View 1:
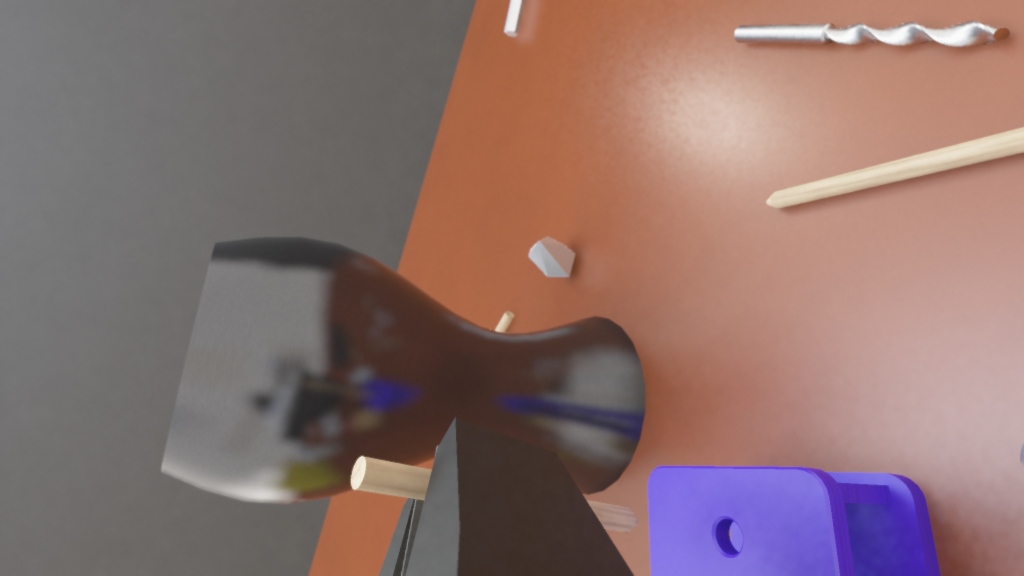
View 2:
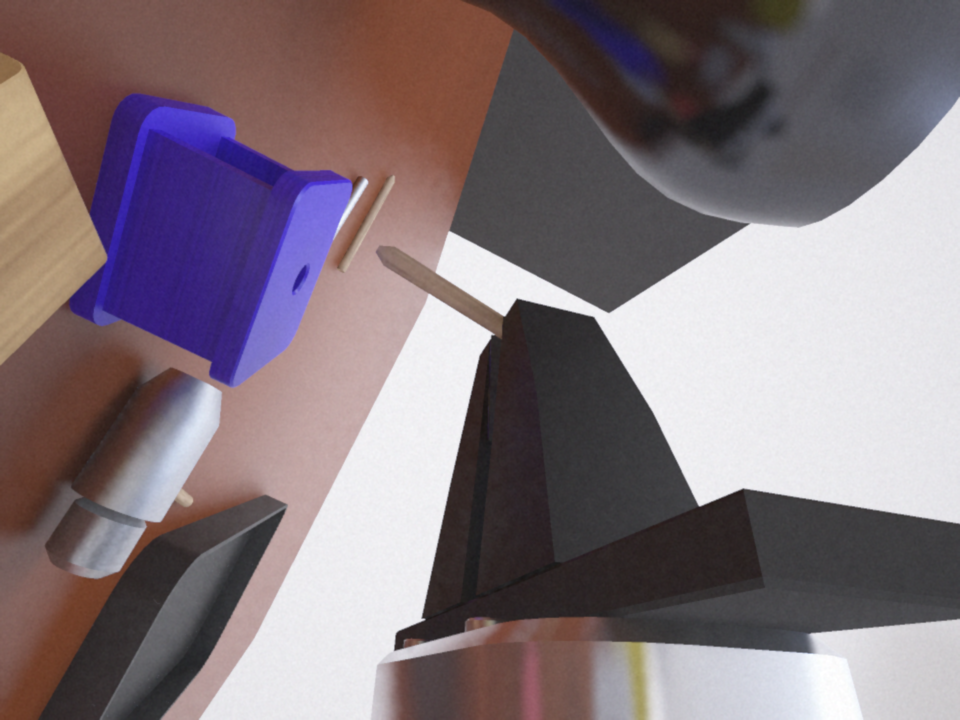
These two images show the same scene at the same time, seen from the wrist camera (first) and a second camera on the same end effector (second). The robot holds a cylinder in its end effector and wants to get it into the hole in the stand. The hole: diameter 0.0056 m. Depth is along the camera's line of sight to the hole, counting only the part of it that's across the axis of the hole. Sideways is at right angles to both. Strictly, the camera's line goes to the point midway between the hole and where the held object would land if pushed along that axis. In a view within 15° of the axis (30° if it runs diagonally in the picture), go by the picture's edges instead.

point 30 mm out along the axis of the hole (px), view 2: (448, 352)

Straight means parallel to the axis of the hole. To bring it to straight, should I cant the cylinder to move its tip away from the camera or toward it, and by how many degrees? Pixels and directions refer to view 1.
Tip toward the camera, 8°
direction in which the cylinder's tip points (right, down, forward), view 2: [-0.83, -0.50, -0.24]
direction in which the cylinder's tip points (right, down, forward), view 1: [0.78, 0.34, 0.52]
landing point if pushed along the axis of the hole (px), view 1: (677, 521)
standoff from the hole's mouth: 10.2 mm
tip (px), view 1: (635, 521)
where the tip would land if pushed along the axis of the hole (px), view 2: (325, 222)
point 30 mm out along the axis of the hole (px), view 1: (584, 539)
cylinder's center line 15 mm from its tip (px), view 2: (447, 292)
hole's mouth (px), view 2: (301, 279)

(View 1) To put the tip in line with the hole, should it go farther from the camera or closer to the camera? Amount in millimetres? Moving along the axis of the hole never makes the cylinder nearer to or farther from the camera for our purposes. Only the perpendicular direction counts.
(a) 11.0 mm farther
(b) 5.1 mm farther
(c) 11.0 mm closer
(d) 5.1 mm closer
c
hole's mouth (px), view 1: (727, 536)
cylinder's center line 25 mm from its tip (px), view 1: (527, 502)
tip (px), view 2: (377, 248)

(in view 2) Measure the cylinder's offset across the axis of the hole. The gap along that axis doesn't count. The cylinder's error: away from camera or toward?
Toward the camera.
